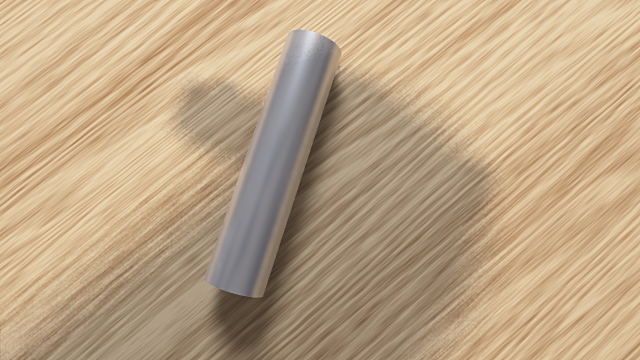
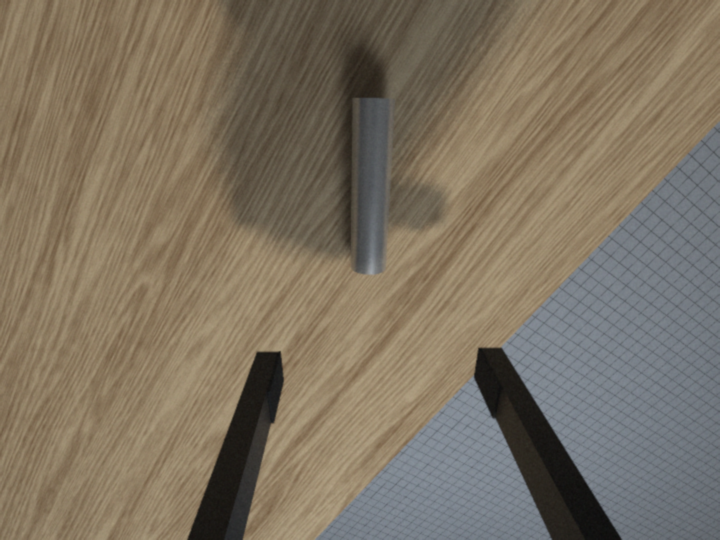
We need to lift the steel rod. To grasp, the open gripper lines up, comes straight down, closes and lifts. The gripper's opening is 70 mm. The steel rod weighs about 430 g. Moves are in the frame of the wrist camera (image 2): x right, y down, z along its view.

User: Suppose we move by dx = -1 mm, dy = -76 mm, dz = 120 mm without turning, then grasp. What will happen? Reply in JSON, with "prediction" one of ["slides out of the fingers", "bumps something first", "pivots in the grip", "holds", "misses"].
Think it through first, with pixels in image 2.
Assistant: Open fingertips: (316, 208) and (419, 207)
Their height above the table: 8 mm
Way in: clear.
The fingers overlap it by 18 mm from their tips.
Width at the pads: 25 mm
Once gripped, the pads press on it head-on.
Weight: about 430 g
Center of mass: (370, 190), 13 mm horizontally from the middle of where it's gripped
The pads can hold that.
Answer: {"prediction": "holds"}

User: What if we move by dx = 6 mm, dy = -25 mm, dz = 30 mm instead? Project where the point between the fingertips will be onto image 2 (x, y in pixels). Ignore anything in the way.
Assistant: (388, 290)

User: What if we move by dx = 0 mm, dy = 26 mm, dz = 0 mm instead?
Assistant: (379, 436)

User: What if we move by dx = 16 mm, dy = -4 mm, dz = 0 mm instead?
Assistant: (425, 352)

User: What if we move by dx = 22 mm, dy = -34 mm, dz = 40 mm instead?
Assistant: (423, 269)
